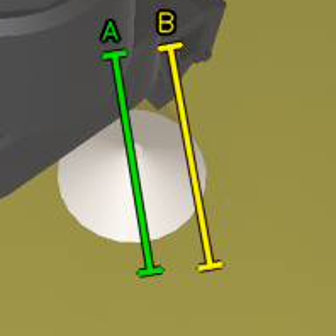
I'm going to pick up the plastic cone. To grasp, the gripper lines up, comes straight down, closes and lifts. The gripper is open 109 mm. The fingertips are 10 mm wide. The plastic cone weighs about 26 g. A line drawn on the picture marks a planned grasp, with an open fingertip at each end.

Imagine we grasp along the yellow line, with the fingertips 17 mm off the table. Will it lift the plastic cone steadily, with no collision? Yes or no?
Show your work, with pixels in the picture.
Open fingertips: (170, 46) and (210, 266)
Way in: clear.
Between the pads: nothing. They close 7 mm short of it.
Answer: No
